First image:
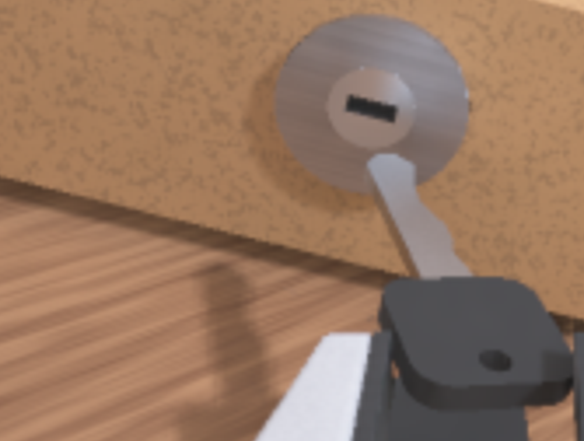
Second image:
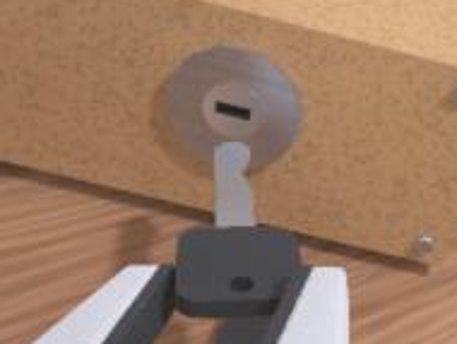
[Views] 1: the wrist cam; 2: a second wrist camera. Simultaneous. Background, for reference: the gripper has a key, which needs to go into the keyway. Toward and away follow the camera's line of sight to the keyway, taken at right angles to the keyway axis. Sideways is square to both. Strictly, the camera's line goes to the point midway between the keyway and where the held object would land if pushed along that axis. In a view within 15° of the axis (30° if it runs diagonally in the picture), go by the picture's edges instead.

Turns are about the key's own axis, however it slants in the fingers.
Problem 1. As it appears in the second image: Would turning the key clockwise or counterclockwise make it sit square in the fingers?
Counterclockwise
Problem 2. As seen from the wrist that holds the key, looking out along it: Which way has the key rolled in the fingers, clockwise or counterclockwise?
Clockwise
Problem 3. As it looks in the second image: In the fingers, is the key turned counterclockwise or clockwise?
Clockwise
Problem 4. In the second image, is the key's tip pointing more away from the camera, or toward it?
Away
